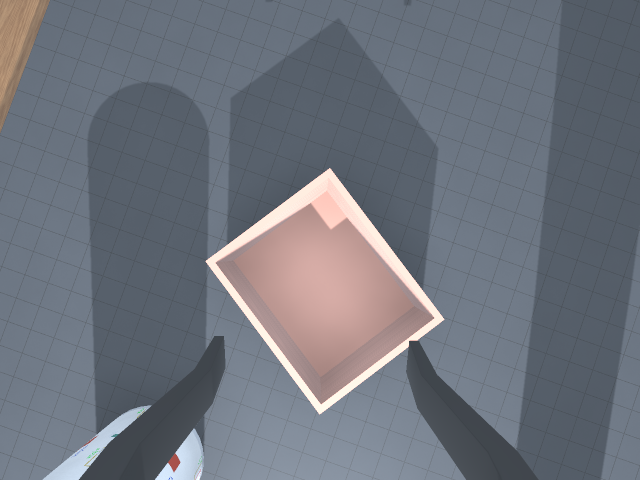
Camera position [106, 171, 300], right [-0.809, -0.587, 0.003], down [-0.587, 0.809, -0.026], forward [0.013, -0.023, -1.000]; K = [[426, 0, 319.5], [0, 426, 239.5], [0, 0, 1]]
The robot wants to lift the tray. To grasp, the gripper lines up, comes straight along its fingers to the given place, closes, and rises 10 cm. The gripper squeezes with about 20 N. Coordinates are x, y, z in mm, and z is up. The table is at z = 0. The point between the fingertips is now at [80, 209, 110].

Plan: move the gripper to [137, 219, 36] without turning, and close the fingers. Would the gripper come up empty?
No
